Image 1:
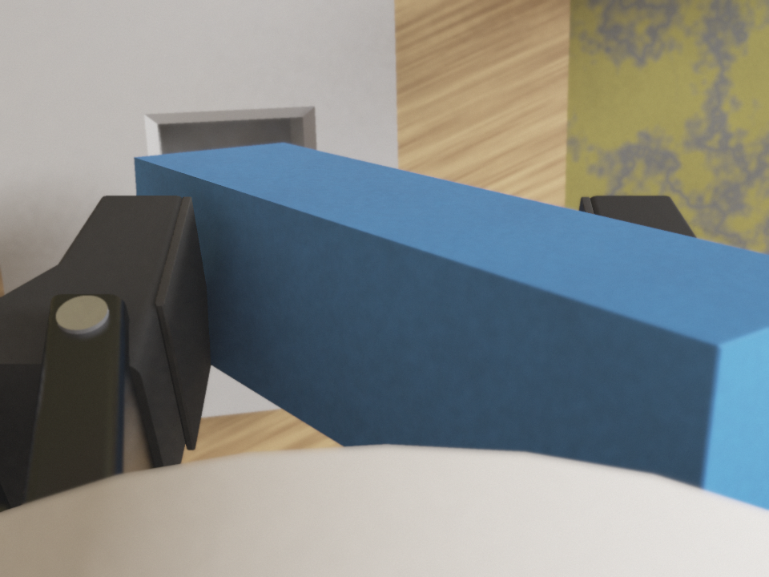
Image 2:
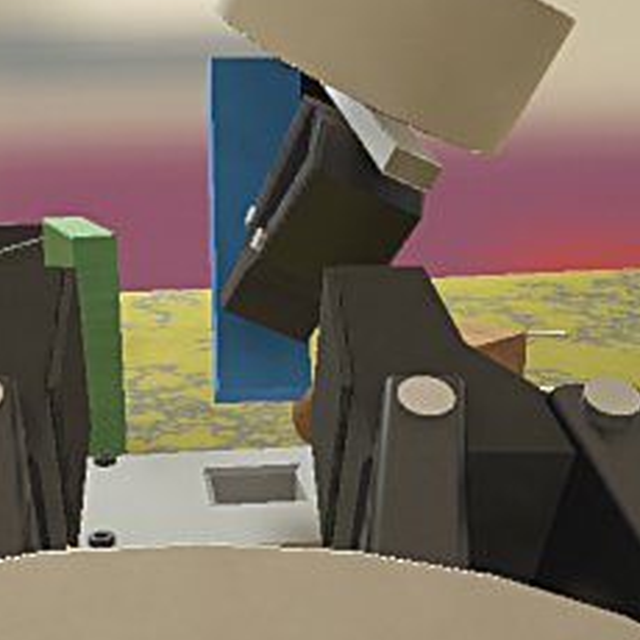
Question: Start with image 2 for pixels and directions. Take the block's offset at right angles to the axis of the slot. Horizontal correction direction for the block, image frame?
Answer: left
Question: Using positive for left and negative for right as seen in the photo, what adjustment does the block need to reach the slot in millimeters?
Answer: +1 mm
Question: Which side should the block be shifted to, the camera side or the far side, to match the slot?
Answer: The far side, 5 mm.
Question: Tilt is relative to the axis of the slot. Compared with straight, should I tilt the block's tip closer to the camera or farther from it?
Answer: Farther from the camera.
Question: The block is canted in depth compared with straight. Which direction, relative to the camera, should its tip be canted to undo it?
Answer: Away from the camera
